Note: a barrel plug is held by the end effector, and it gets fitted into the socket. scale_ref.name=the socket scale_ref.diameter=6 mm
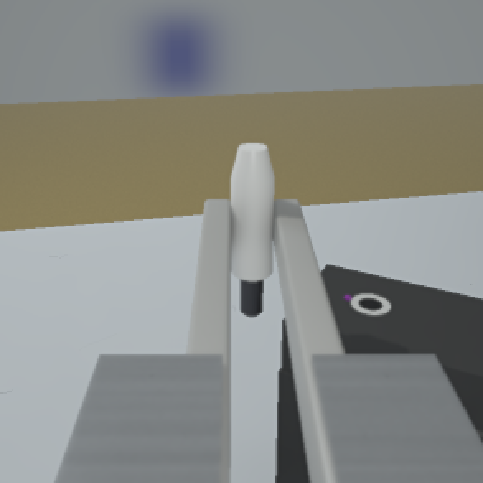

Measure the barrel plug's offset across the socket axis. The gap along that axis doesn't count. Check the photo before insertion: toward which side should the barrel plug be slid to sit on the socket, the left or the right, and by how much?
The right, 28.6 mm
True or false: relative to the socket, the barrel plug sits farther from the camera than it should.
False
